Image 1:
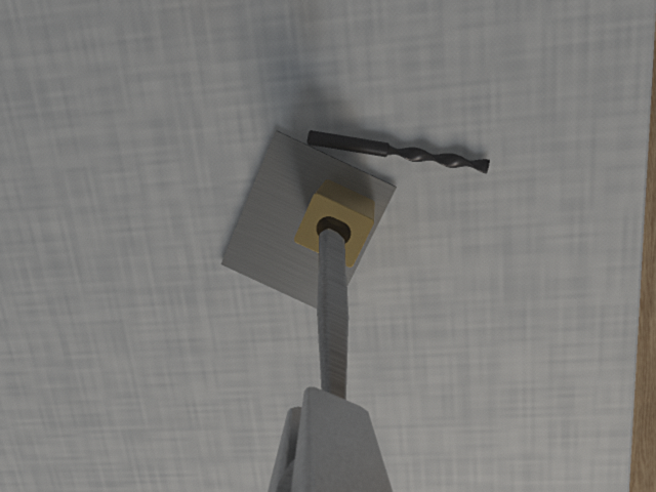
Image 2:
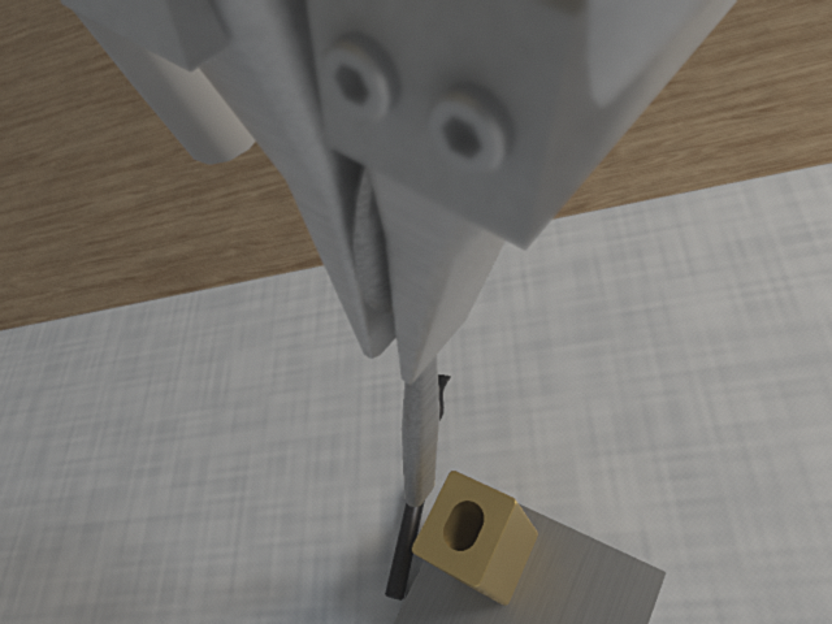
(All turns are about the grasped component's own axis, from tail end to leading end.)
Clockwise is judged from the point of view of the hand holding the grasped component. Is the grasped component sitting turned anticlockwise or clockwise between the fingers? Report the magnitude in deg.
0°
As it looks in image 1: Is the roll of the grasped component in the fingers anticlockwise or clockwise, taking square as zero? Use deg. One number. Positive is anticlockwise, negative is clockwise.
0
